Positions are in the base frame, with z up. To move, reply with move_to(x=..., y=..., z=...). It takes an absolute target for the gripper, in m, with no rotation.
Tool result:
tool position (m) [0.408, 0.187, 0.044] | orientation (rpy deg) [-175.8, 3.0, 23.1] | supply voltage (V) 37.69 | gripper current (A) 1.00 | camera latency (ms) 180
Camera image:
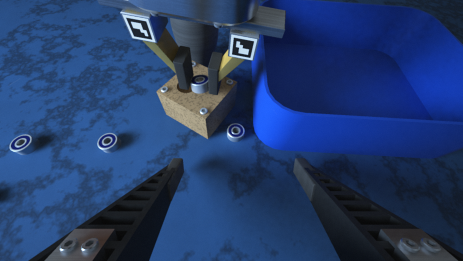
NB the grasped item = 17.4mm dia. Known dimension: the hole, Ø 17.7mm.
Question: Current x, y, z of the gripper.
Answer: [0.408, 0.187, 0.044]
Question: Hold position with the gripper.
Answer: move_to(x=0.408, y=0.187, z=0.044)
